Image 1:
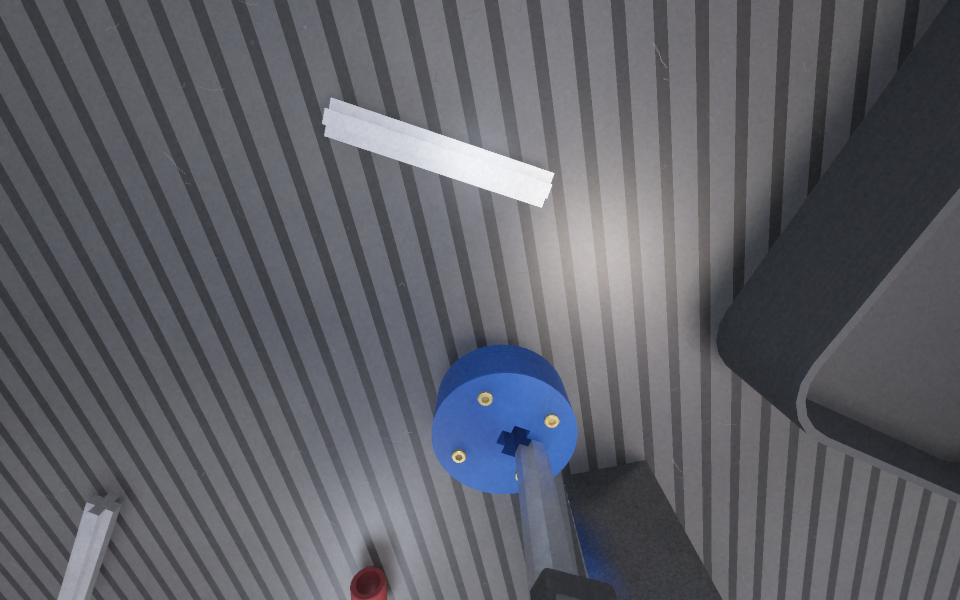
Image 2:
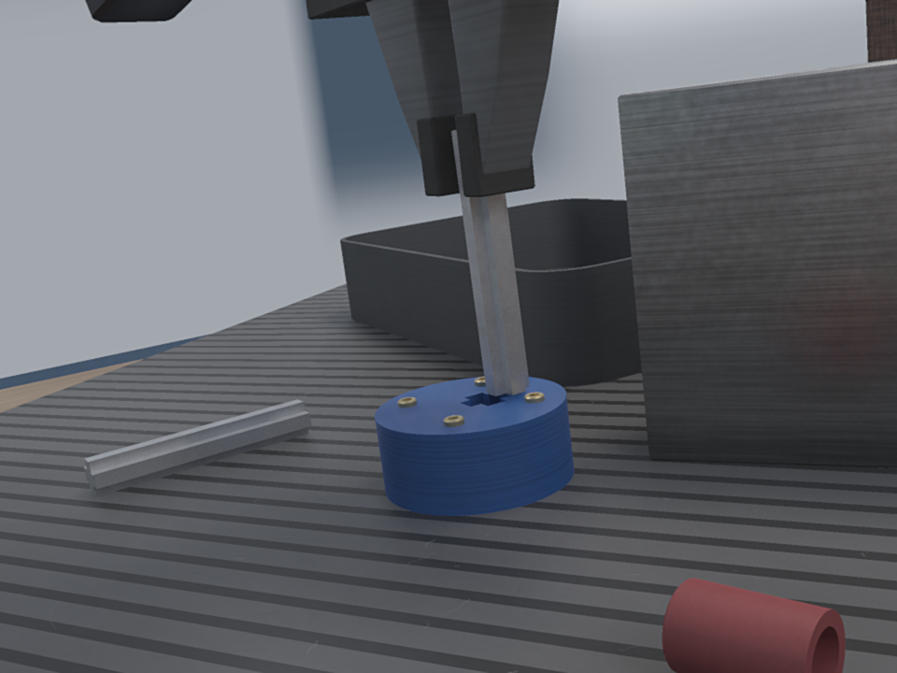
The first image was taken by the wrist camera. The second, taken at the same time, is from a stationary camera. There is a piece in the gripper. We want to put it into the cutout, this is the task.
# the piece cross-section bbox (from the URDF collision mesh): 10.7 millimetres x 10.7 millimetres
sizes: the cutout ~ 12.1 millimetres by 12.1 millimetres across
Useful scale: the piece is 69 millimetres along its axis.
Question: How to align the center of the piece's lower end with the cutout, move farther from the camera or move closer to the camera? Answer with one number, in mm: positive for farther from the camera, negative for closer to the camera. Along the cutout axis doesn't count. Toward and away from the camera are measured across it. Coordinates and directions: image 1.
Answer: -4.5
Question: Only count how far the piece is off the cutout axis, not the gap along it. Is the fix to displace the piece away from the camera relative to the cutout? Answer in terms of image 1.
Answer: No
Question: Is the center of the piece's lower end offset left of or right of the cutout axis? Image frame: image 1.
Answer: Right
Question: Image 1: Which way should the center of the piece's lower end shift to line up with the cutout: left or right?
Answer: Left
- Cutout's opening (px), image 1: (515, 441)
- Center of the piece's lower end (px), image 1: (531, 452)
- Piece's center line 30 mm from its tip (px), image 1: (543, 528)
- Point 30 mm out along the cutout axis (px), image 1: (524, 515)
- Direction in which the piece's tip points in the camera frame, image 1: [0.01, -0.33, 0.94]
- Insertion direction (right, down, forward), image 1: [0.00, -0.34, 0.94]
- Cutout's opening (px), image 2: (485, 399)
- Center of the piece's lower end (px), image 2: (508, 390)
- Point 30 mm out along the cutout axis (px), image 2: (471, 287)
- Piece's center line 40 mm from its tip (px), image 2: (488, 240)
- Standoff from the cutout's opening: 1.1 mm
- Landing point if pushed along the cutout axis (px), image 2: (508, 394)
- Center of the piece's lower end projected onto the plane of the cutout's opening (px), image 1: (531, 450)
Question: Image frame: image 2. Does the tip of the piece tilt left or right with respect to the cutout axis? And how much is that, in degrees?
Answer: Right, 1°
